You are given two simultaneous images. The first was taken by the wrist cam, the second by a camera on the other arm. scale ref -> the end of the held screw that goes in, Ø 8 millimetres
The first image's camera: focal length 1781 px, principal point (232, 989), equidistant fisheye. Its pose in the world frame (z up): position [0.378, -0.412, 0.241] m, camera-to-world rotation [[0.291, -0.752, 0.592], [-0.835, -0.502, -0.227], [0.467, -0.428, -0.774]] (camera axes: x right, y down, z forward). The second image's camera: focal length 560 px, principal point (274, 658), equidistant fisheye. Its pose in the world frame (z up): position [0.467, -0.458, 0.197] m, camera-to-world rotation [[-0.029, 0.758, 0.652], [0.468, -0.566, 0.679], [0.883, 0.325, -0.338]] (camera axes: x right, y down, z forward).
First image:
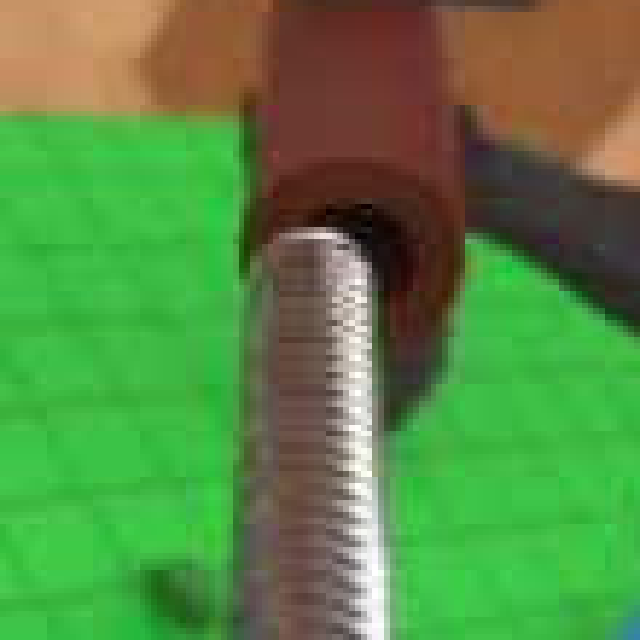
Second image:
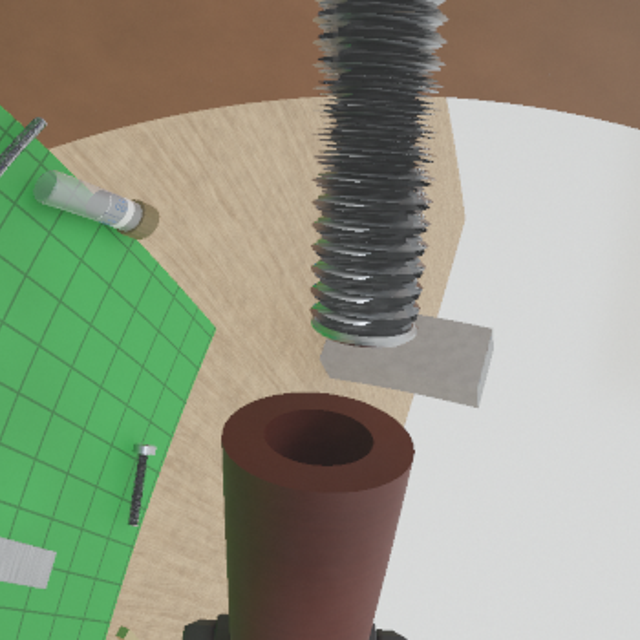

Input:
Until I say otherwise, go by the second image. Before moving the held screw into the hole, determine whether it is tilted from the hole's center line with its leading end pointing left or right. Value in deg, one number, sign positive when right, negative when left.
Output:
2

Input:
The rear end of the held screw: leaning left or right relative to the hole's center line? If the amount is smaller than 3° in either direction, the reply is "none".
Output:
none

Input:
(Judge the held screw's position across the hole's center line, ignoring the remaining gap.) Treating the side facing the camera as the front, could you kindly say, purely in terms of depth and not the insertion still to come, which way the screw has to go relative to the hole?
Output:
Toward the front

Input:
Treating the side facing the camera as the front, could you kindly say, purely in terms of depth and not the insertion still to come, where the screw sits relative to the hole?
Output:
Behind it

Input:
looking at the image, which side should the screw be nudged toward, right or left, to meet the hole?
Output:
left

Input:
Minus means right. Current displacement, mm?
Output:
-2 mm

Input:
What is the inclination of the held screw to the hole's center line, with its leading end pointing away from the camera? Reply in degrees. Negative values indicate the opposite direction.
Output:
1
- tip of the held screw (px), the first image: (311, 279)
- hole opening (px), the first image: (352, 259)
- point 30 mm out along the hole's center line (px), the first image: (348, 531)
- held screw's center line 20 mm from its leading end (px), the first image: (308, 478)
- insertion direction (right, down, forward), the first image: [0.06, -0.79, 0.61]
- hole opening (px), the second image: (318, 435)
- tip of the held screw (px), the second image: (363, 329)
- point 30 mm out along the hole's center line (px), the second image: (353, 28)
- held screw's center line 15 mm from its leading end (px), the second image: (376, 131)
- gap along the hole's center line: 0.8 cm
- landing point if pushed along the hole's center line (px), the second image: (351, 420)
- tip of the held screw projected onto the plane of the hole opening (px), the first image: (314, 219)
